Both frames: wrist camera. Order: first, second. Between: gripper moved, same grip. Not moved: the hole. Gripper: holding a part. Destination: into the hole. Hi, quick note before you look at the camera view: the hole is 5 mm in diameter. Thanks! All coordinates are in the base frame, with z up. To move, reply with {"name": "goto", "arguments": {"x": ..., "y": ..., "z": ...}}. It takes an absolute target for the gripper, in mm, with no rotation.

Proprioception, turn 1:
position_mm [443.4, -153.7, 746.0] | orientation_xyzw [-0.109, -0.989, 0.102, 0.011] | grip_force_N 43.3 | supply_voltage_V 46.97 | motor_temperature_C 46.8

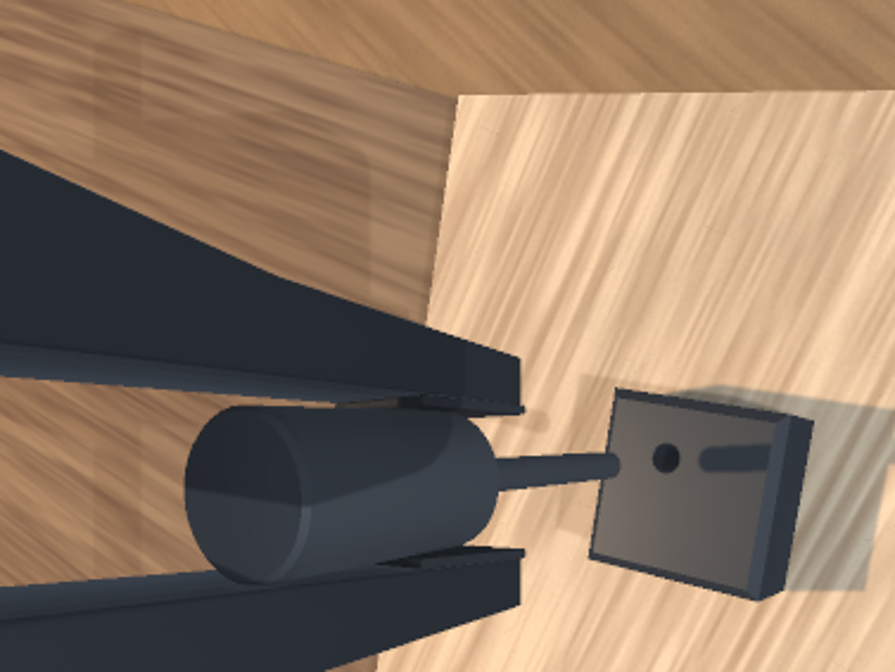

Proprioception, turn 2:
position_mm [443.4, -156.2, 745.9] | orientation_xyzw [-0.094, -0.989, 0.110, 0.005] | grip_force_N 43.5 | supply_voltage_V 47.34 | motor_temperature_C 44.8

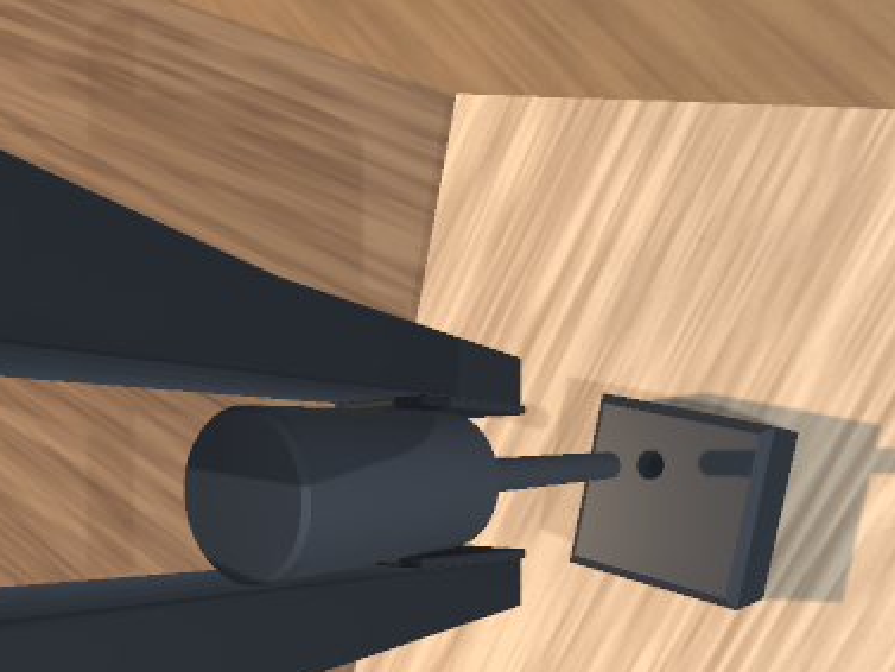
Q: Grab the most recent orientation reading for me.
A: [-0.094, -0.989, 0.110, 0.005]
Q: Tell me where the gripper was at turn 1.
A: [443.4, -153.7, 746.0]
